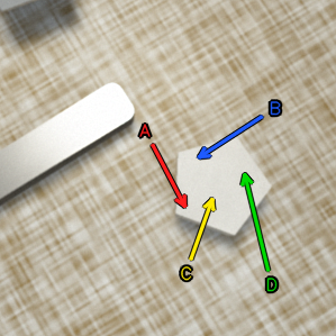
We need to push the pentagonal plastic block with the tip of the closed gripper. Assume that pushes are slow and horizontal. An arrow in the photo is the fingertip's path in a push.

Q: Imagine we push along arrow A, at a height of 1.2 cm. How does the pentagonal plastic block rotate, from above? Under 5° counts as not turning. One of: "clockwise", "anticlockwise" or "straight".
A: anticlockwise
